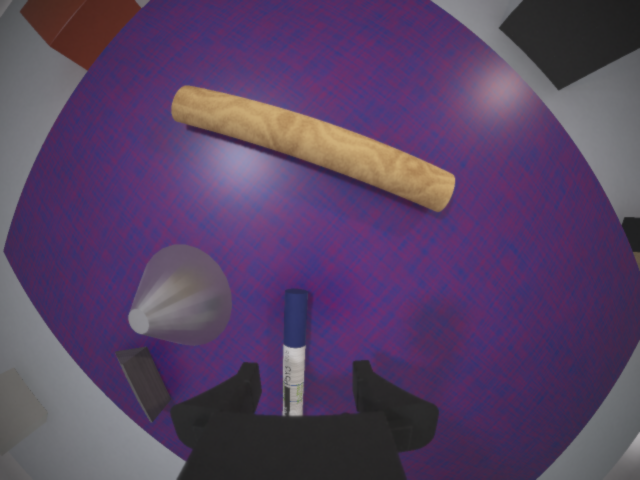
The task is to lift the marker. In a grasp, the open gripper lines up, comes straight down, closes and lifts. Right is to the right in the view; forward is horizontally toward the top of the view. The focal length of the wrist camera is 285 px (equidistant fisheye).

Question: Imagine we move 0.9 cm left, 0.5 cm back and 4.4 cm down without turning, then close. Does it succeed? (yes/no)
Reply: no
